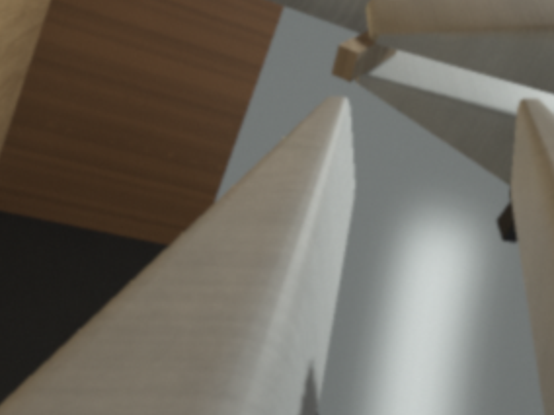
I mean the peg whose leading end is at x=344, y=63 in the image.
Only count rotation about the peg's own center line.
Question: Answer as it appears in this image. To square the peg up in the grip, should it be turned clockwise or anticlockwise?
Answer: clockwise
